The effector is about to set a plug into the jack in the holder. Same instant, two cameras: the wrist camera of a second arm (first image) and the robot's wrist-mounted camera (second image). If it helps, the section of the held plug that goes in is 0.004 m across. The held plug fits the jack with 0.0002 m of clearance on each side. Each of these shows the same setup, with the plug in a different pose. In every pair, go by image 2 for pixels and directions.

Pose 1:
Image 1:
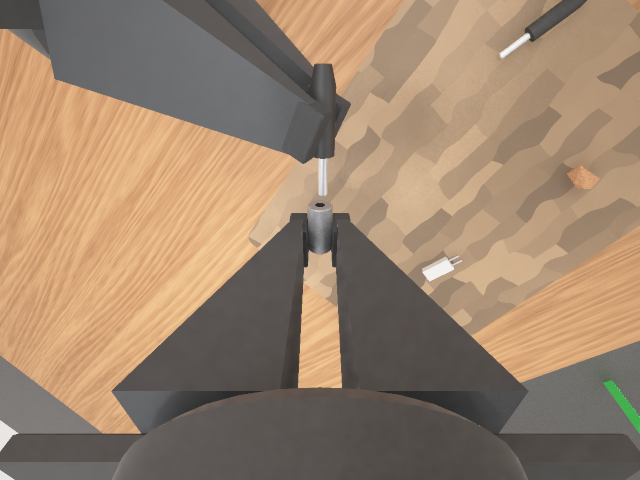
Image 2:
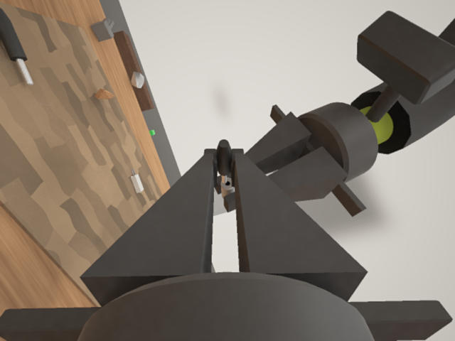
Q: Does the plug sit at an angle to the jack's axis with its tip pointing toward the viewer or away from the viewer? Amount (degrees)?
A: 0°

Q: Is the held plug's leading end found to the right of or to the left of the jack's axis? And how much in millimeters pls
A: left, 2.7 mm
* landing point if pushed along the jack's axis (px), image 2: [224, 183]
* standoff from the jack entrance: 3.8 mm

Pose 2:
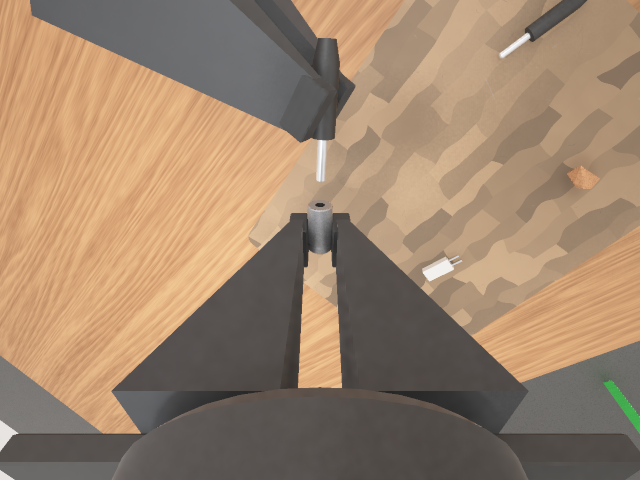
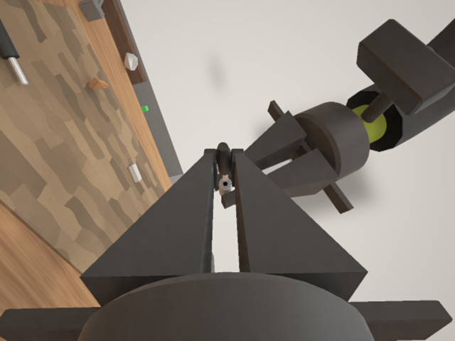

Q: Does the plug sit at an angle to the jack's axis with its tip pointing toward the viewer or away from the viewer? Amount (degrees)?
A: toward, 1°

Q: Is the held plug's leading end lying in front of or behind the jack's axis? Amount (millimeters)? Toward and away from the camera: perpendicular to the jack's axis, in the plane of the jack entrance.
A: behind, 0.2 mm

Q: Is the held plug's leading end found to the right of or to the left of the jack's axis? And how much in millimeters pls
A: 0.0 mm
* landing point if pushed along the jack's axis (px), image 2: [225, 183]
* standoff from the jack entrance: 11.3 mm

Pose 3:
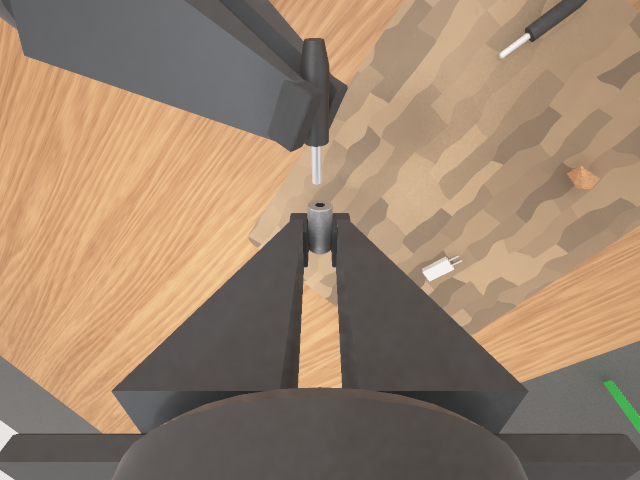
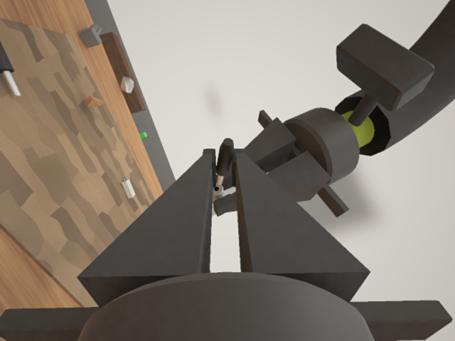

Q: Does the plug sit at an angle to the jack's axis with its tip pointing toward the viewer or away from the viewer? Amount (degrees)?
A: toward, 2°

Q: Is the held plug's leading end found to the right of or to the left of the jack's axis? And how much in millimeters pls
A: right, 2.8 mm
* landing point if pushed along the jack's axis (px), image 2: [219, 188]
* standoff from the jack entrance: 11.3 mm

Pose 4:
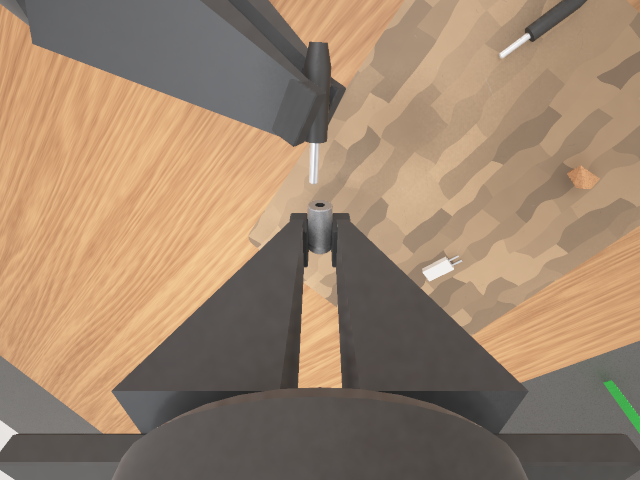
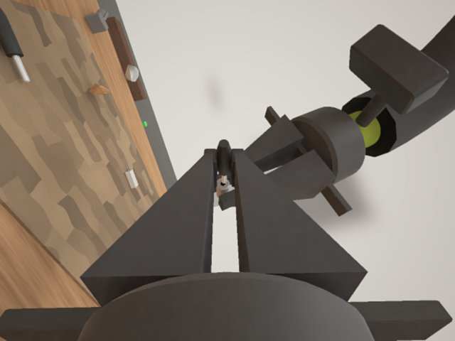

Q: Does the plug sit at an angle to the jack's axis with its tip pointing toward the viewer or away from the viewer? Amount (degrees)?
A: toward, 2°

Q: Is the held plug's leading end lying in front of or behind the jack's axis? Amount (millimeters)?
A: in front, 2.7 mm

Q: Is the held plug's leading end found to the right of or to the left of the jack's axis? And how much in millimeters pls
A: right, 1.1 mm
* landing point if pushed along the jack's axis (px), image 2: [224, 186]
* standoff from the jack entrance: 10.2 mm
